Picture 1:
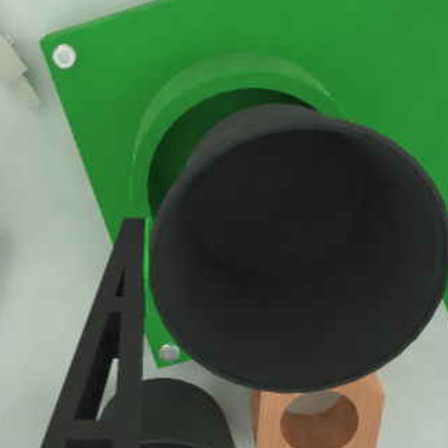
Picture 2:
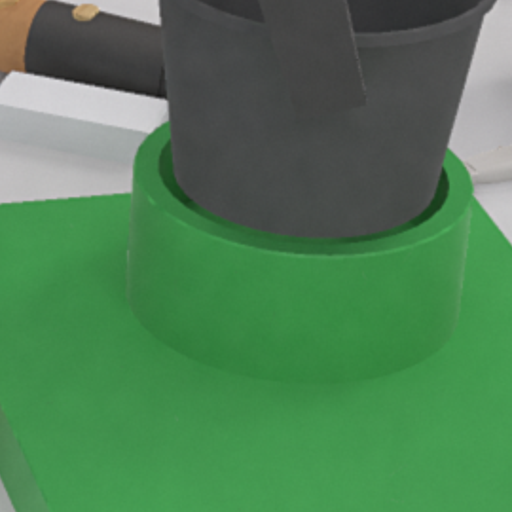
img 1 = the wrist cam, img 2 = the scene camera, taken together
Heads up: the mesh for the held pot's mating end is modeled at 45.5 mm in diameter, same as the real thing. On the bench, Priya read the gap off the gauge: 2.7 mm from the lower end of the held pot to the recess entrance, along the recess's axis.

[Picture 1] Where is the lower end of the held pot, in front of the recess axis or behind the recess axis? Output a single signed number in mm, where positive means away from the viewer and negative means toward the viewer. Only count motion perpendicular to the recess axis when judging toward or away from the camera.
2.1
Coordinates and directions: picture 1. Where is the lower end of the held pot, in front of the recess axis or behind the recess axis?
Behind
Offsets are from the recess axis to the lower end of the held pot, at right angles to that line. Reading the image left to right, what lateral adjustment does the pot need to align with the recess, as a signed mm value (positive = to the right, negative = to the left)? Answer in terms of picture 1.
-5.2 mm
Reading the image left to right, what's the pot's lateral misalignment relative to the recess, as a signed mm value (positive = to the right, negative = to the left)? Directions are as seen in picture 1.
+5.2 mm
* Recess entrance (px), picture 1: [249, 188]
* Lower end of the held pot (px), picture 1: [273, 193]
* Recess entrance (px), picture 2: [303, 172]
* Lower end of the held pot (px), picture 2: [304, 174]
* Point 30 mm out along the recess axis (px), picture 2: [318, 17]
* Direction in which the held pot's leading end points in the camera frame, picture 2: [-0.06, 0.89, 0.45]
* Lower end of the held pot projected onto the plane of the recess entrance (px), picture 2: [303, 187]
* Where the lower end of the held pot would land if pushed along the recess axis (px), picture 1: [271, 189]
